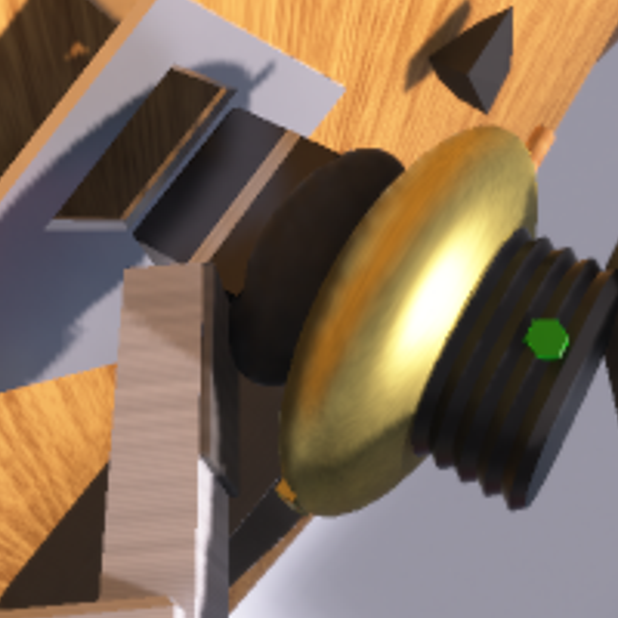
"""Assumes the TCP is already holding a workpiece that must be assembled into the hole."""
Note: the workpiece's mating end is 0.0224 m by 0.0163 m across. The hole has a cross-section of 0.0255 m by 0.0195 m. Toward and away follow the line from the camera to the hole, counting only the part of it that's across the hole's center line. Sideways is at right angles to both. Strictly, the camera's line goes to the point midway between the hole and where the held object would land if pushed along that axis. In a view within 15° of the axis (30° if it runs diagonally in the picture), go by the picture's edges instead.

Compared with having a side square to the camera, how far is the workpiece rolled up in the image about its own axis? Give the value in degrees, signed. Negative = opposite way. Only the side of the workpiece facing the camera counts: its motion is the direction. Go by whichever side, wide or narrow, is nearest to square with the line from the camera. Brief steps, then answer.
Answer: Across its tip, its midline runs from (152,259) to (244,140)
Square to the camera, that would run from (162,267) to (236,130)
So it's rolled about 18° up in the image
=> 18

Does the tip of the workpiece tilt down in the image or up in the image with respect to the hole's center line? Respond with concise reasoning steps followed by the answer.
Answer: Tip at (200,197)
50 mm back along its center line: (531,368)
If it were straight, that would be at (481,457)
The difference has a component of 95.7 px up in the image
At about 8.47 px/mm, that's 95.7 / 8.47 = 11.3 mm
Its tail end leans asin(11.3 / 50) = 13° that way, so its tip points down in the image
=> Down

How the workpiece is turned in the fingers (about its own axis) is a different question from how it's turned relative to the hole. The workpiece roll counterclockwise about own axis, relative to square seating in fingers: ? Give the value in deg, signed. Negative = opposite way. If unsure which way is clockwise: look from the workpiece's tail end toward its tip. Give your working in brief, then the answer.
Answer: Across its tip, its midline runs from (152,259) to (244,140)
Square in the fingers, that would run from (148,251) to (247,148)
So it's rolled about 11° counterclockwise
=> 11

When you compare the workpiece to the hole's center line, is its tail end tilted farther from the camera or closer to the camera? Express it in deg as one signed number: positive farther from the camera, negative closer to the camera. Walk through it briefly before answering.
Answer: If it were straight, the workpiece would be seen about 69° from end-on
It's seen about 59° from end-on
Its tail end leans 69 - 59 = 10° closer to the camera, so its tip points farther from the camera
=> -10

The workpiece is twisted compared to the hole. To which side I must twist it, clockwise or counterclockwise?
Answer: Counterclockwise

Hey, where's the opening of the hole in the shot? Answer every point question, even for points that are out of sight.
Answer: (148,154)

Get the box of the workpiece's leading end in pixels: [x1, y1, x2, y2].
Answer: [132, 108, 257, 284]

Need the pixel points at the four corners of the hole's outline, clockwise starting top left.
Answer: (172,70), (232,93), (128,225), (53,224)

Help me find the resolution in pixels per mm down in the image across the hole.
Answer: 7.3

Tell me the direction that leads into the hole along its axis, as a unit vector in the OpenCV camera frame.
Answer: [-0.74, -0.61, 0.29]

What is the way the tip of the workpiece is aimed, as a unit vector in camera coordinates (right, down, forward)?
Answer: [-0.84, -0.36, 0.40]

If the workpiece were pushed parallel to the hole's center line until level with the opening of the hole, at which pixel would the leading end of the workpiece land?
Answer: (153,154)

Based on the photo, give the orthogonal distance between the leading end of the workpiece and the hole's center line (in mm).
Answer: 1.1
